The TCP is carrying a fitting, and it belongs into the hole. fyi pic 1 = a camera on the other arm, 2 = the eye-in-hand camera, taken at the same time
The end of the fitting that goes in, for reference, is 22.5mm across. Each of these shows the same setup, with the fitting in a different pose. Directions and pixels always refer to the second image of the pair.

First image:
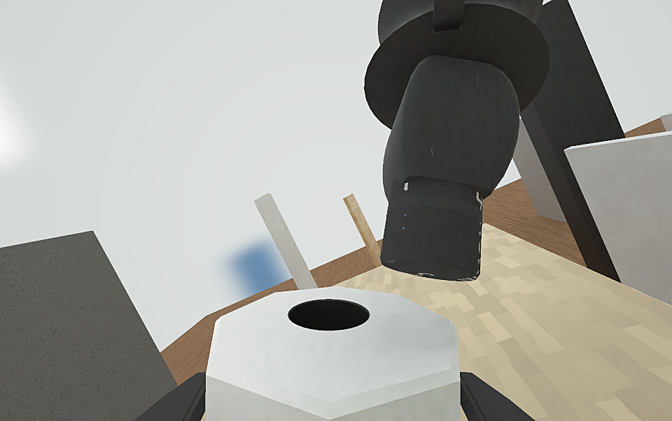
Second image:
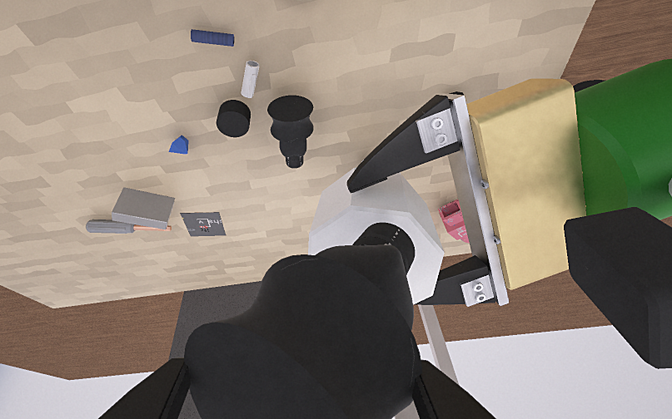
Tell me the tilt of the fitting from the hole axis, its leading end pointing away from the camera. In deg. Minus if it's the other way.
7
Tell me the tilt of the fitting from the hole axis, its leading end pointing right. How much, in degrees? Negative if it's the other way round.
20
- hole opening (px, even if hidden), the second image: (363, 270)

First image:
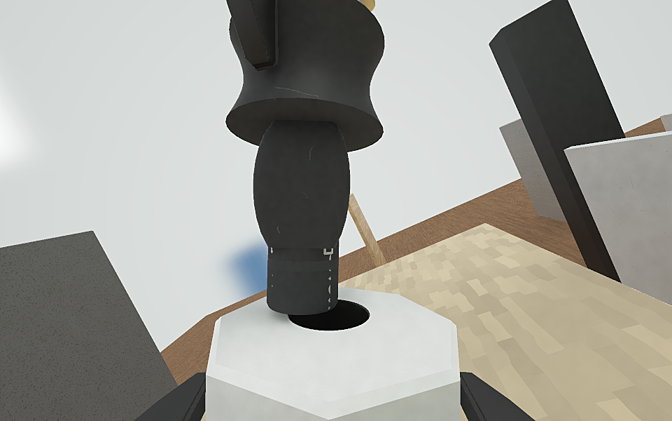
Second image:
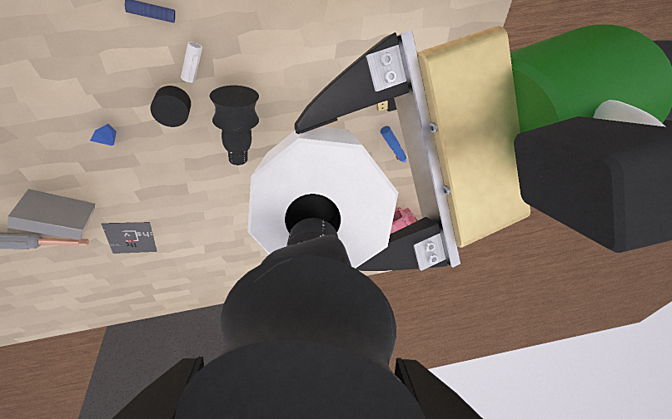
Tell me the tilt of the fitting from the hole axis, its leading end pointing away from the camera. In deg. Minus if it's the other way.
0
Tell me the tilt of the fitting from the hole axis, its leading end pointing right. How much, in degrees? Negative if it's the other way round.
2
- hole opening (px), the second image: (312, 220)

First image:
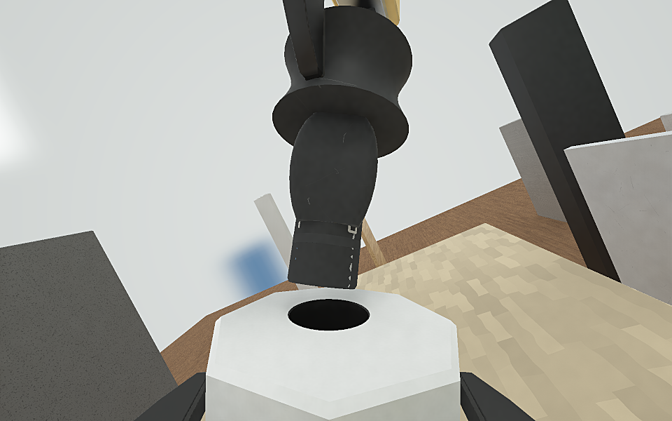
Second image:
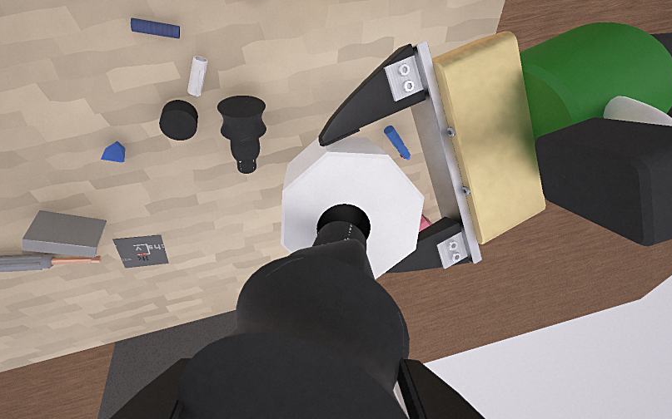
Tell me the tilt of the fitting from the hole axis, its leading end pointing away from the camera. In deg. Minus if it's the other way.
5
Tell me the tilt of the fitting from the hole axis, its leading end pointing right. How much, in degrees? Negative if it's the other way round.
13
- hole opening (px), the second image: (343, 228)

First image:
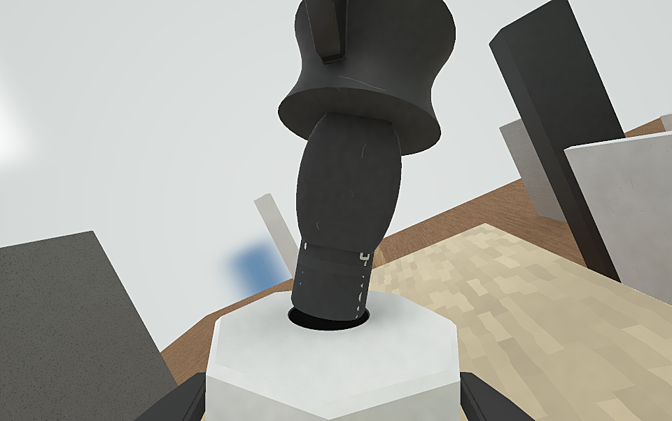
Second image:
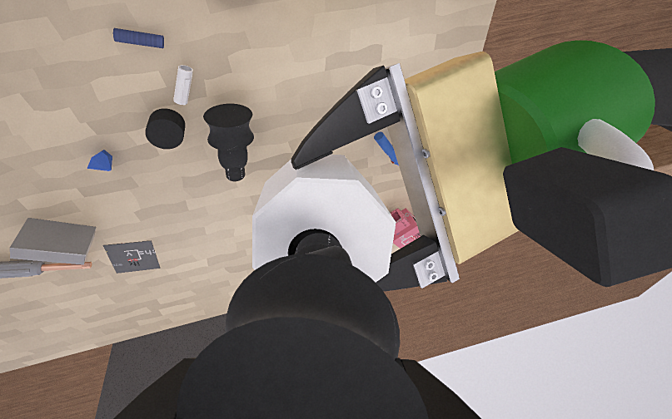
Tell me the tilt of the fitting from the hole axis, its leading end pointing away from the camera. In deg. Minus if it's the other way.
8
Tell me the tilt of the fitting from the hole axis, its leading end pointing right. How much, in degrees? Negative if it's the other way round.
5
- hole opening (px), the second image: (314, 253)
